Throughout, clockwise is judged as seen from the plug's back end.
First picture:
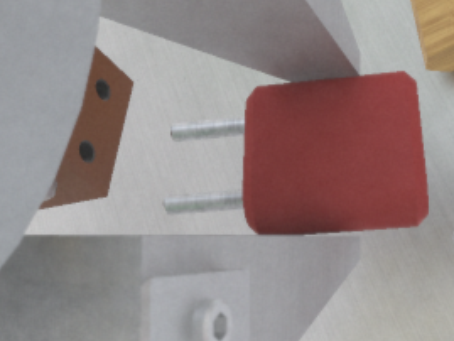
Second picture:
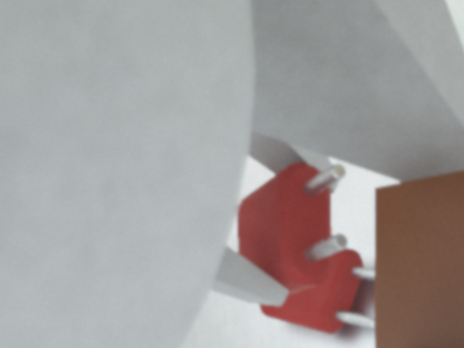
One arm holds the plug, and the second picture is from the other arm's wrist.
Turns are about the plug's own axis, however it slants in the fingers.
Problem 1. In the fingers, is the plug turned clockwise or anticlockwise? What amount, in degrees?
clockwise, 25°
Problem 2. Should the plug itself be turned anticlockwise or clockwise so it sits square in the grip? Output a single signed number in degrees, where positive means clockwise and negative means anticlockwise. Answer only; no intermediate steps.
-25
